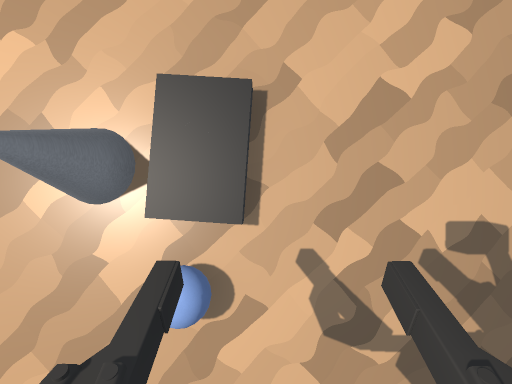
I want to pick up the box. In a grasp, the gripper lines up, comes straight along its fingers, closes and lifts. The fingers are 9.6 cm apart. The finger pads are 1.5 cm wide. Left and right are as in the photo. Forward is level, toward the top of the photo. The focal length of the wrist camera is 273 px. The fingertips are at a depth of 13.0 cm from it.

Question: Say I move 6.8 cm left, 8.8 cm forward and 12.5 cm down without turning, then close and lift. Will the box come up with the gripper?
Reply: Yes

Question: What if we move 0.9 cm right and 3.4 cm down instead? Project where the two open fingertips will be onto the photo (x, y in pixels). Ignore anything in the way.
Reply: [212, 258] and [373, 259]

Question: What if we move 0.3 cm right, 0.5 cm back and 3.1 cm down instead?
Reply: [201, 267] and [365, 268]

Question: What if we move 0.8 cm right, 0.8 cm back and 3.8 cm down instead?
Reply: [213, 271] and [369, 271]

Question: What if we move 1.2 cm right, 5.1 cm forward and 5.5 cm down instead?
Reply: [222, 177] and [363, 177]

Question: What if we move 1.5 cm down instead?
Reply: [190, 265] and [370, 266]

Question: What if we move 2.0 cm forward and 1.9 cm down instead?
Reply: [192, 227] and [367, 228]

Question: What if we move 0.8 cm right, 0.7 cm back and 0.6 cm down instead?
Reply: [200, 283] and [394, 284]

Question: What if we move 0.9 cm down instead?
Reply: [187, 268] and [375, 268]
